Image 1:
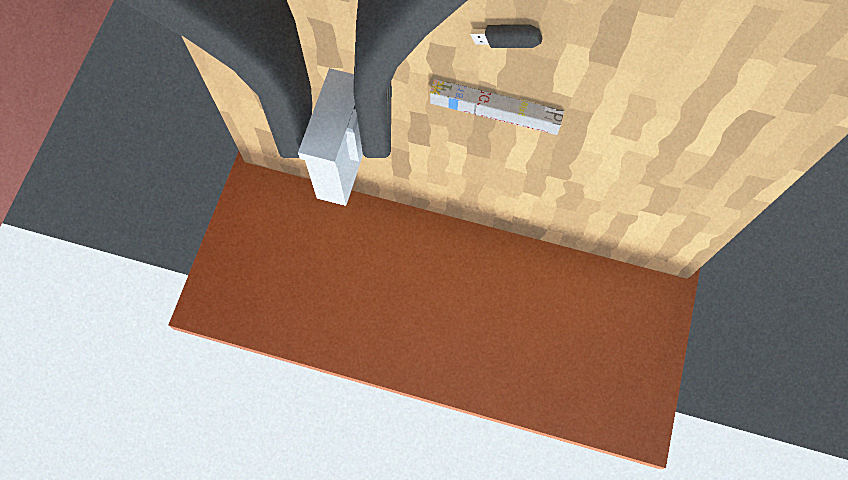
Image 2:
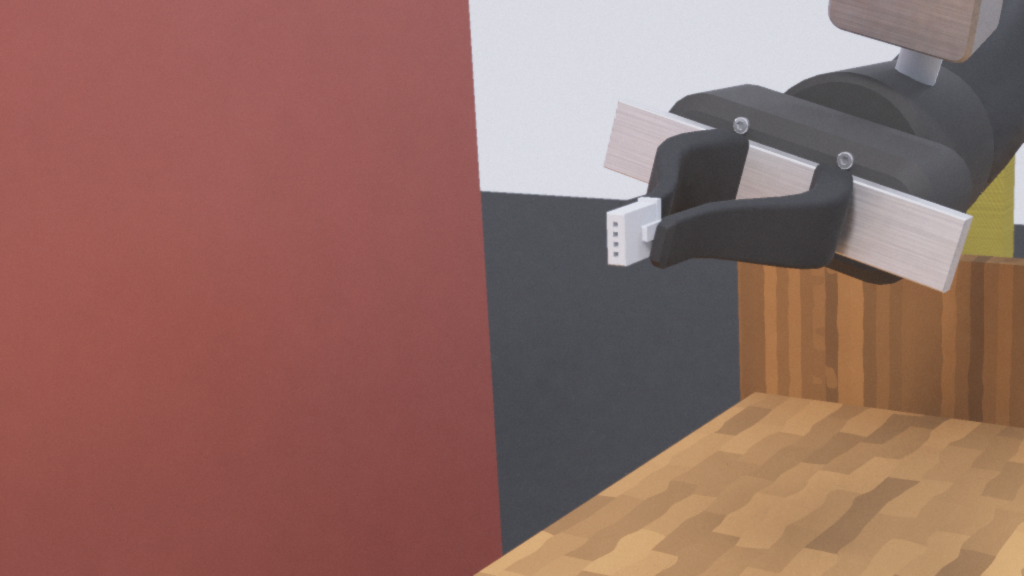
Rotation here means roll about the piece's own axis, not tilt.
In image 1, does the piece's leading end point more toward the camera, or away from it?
away
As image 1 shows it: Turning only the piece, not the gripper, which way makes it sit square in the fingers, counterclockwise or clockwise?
counterclockwise
